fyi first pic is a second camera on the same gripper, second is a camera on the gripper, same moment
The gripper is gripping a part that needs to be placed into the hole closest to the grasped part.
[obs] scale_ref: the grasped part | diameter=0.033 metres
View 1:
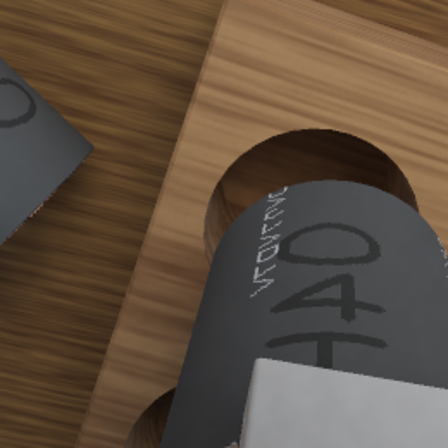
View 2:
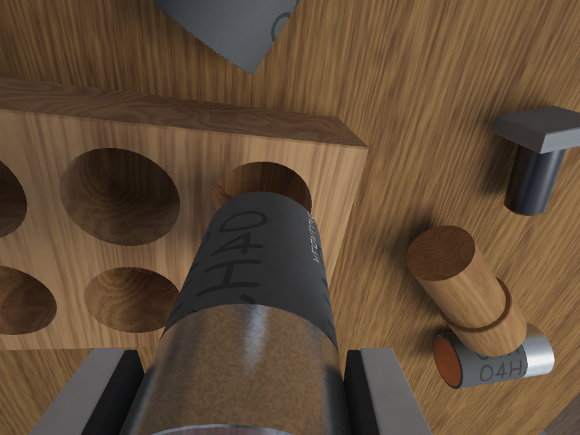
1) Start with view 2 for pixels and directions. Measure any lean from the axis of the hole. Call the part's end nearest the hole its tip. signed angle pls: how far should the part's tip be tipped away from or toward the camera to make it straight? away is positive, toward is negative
-4°
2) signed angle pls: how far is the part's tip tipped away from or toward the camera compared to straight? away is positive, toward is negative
+4°
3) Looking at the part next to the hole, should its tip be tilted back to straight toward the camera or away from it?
Its tip should be tilted back toward the camera.
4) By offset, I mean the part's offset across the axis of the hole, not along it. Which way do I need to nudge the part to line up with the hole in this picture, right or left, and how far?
Right, 0.9 mm
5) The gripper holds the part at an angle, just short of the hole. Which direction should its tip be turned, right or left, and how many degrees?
Left, 8 degrees
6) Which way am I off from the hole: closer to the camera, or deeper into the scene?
Deeper into the scene.
